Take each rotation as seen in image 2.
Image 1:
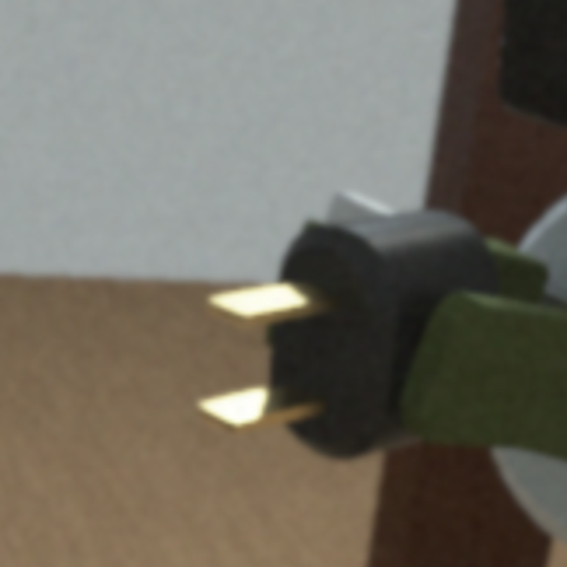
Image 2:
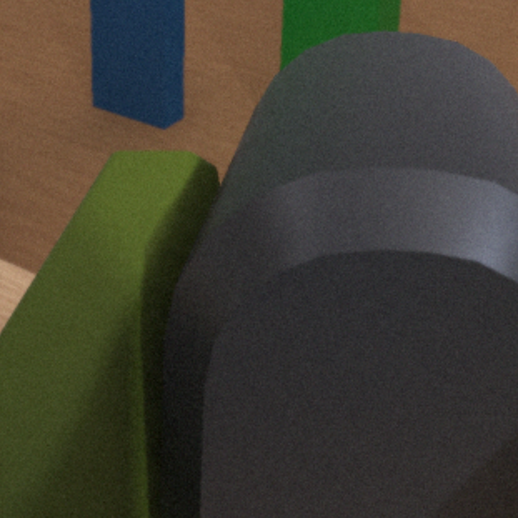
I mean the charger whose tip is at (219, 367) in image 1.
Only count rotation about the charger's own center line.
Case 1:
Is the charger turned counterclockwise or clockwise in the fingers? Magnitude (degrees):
Clockwise, 5 degrees
